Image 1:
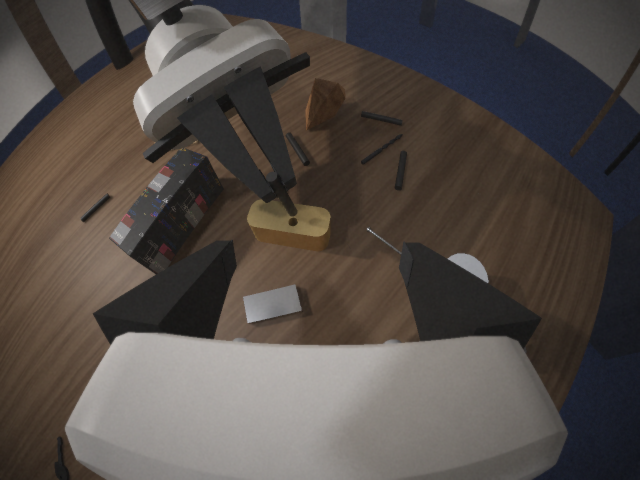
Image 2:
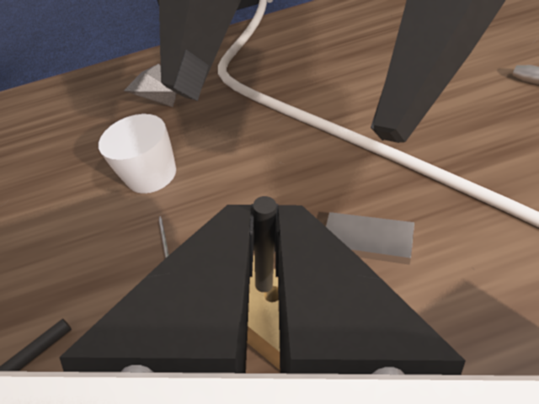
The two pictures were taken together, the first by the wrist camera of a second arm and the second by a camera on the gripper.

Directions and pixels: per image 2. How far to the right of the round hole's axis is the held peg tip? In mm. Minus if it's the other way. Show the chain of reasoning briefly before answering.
Leading end at (263, 284), round hole at (272, 294)
Gap along the axis ≈ 9.8 mm
Pushed straight in, it lands at (268, 297)
Its miss has a component of 5.6 px to the left
Scale that way ≈ 2.61 px/mm
Offset = 5.6 / 2.61 = 2.1 mm
Final answer: -2.1
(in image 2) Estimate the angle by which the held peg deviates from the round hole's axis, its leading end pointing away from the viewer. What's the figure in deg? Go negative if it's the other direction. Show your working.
If it were straight, the held peg would be seen about 32° from end-on
It's seen about 30° from end-on
Its tail end leans 32 - 30 = 2° toward the viewer, so its leading end points away from the viewer
Final answer: 2
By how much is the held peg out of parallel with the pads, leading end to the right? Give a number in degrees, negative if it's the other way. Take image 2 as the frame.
0
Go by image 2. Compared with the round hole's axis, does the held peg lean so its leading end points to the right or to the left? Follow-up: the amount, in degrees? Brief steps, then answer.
Leading end at (263, 284)
30 mm back along its center line: (264, 235)
If it were straight, that would be at (248, 236)
The difference has a component of 15.3 px to the right
At about 3.18 px/mm, that's 15.3 / 3.18 = 4.8 mm
Its tail end leans asin(4.8 / 30) = 9° that way, so its leading end points to the left
Final answer: 9° left
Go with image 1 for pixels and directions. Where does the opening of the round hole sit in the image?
(293, 221)
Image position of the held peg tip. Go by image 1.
(292, 212)
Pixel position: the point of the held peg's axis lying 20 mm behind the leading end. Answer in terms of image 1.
(284, 198)
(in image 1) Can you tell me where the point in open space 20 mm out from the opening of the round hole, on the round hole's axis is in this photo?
(289, 206)
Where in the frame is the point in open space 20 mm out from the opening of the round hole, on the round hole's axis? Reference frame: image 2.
(264, 265)
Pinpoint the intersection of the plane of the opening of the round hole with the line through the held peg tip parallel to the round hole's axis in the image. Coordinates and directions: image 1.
(294, 219)
